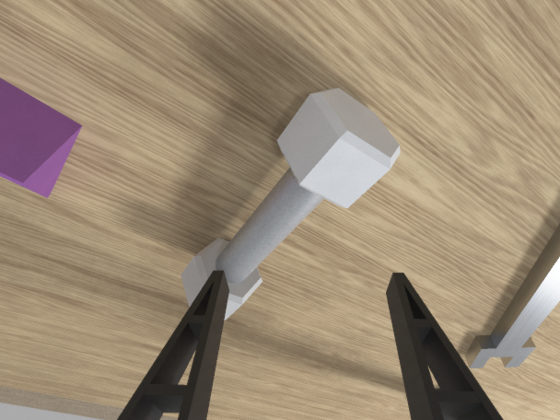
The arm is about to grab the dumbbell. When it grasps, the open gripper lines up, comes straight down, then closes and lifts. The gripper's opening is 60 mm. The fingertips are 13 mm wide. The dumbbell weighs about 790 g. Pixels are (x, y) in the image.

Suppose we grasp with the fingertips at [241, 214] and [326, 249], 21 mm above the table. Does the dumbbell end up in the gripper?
Yes
